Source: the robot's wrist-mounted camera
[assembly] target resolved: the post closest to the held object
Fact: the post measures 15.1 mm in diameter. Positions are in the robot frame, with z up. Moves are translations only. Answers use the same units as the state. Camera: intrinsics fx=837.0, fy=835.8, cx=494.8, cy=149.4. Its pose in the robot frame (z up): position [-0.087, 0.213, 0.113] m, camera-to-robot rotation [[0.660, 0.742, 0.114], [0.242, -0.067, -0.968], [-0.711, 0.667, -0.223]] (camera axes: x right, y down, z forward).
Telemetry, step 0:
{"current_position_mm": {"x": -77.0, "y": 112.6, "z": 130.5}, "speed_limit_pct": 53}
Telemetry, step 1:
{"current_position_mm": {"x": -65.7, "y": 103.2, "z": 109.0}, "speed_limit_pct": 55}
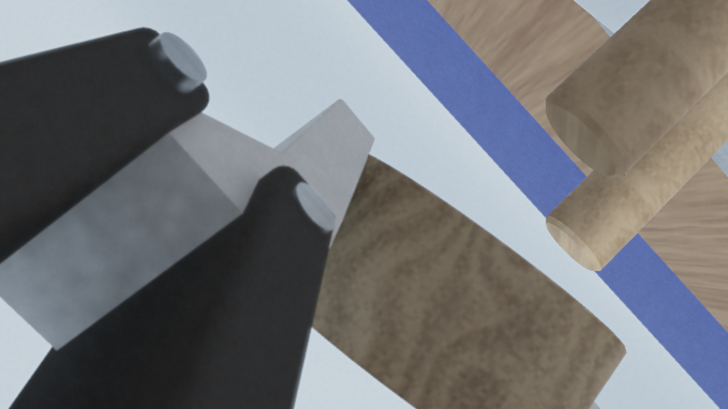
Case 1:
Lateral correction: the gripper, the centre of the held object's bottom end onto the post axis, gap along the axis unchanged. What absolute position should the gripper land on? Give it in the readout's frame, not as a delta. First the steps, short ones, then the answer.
Now at {"x": -65.7, "y": 103.2, "z": 109.0}
Move by {"x": -1.1, "y": -4.3, "z": 0.0}
x: -65.7 - 1.1 = -66.8
y: 103.2 - 4.3 = 98.9
z: 109.0 + 0.0 = 109.0
Answer: {"x": -66.8, "y": 98.9, "z": 109.0}
